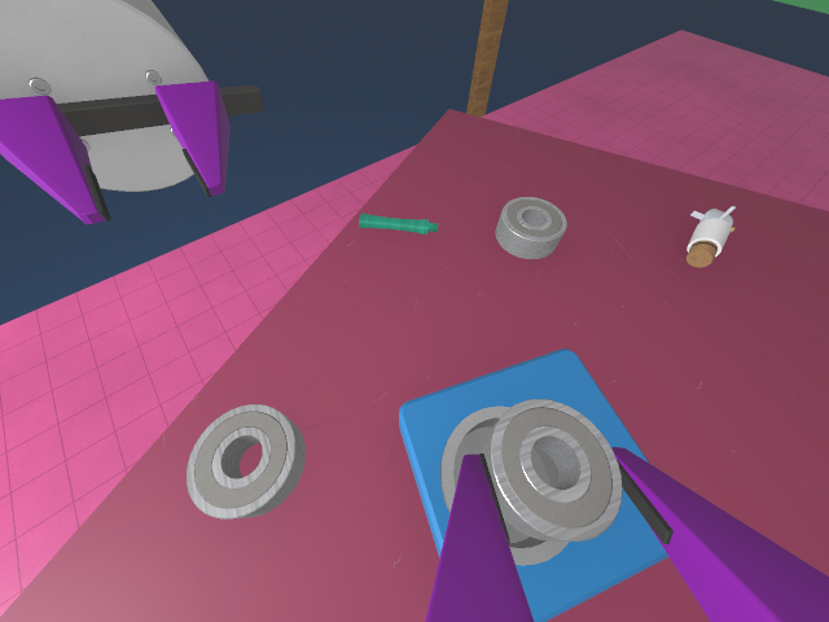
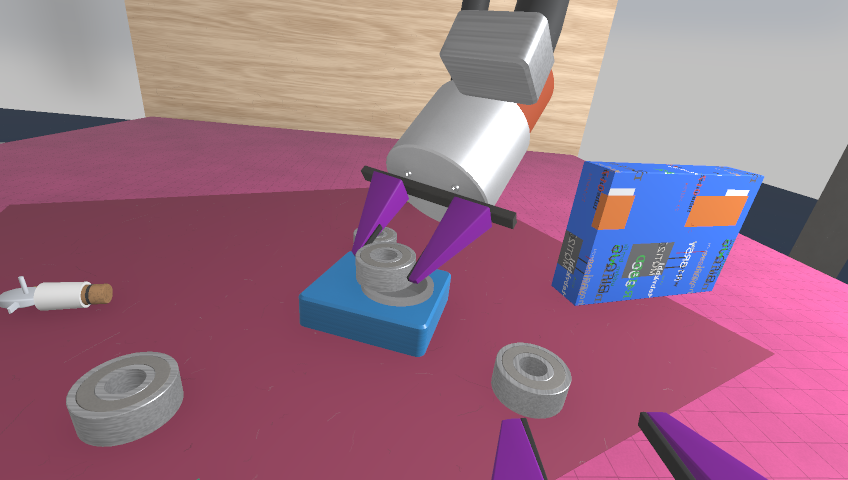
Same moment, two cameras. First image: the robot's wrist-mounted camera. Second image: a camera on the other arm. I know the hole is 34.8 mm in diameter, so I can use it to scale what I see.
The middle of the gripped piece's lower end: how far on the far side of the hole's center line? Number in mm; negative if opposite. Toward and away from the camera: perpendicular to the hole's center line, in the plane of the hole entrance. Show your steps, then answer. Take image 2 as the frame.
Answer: Image 2: leading end at [385, 275], hole at [397, 281]
Image 1: leading end at [536, 470], hole at [510, 476]
Let g be the gap along the axis, d the offset away from image 2's camera, and s the offset to the right in image 2
s ≈ -7.3 mm
In image 2 it looks 2.7 mm out along the axis: 0.87 g + 0.5 d + 0.01 s = 2.7
In image 1 it looks 0.5 mm across the axis (down is positive): 0.92 d + 0.38 s = 0.5
Solving: g = 1.1 mm, d = 3.6 mm
Final answer: 3.6
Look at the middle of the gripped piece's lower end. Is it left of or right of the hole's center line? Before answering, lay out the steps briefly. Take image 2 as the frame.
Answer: Leading end at [385, 275], hole at [397, 281]
Gap along the axis ≈ 1.2 mm
Pushed straight in, it lands at [385, 277]
Its miss has a component of 12.4 px left
Scale that way ≈ 1.71 px/mm
Offset = 12.4 / 1.71 = 7.3 mm
Final answer: Left
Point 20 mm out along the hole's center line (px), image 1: [533, 469]
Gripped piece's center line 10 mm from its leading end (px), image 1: [549, 464]
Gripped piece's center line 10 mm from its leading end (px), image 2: [385, 260]
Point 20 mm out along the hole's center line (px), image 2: [400, 250]
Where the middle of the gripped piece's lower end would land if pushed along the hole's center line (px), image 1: [535, 470]
